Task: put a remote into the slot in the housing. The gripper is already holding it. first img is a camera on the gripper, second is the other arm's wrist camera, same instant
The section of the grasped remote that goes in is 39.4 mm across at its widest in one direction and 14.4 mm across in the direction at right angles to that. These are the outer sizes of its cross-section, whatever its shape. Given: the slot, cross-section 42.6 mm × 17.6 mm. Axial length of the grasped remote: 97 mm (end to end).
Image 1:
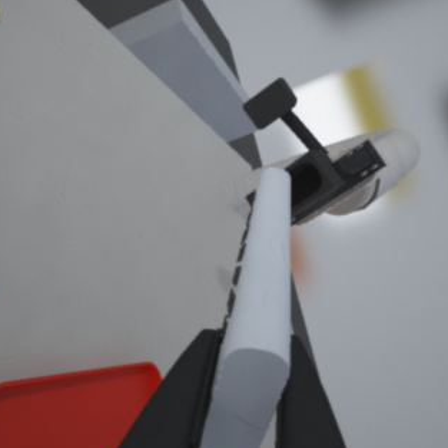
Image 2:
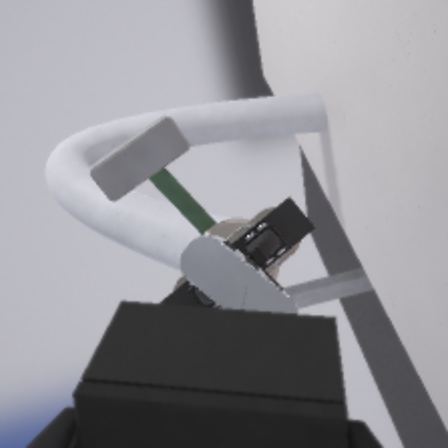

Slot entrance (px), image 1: x=287, y=192
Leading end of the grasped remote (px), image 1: x=267, y=205
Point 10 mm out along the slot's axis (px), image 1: x=280, y=194
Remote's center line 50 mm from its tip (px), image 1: x=258, y=274
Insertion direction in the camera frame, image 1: [0.39, -0.01, 0.92]
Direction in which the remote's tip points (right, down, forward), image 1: [0.03, -0.36, 0.93]
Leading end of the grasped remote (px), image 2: x=238, y=288
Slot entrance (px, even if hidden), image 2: x=226, y=349
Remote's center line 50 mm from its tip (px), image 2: x=237, y=275
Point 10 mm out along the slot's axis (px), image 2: x=231, y=322
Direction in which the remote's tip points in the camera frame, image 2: [0.01, -0.10, -0.99]
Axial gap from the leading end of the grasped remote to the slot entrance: 30 mm
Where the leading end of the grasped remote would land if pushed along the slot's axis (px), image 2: x=226, y=361
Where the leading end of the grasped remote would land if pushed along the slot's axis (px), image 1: x=290, y=197

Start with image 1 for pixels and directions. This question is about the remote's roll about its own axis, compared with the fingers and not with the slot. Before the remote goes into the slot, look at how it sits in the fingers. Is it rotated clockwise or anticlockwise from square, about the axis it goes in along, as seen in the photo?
It's rotated clockwise from square.

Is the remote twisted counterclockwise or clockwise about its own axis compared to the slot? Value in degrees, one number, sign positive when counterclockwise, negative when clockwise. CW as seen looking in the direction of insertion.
36

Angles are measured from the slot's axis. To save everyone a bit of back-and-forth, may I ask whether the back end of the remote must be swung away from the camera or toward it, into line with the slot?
Away

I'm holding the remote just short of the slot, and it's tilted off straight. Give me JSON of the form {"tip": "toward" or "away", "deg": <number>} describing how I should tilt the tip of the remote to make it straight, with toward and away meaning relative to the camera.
{"tip": "toward", "deg": 14}

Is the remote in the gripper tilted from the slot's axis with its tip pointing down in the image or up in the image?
Up

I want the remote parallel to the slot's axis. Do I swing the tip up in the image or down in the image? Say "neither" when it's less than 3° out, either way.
Down

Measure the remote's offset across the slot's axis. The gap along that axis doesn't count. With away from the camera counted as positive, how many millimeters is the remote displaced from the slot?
-1 mm

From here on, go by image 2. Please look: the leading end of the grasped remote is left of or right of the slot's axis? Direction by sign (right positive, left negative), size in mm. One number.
1

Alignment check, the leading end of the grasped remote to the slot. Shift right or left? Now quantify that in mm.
Left, 1 mm
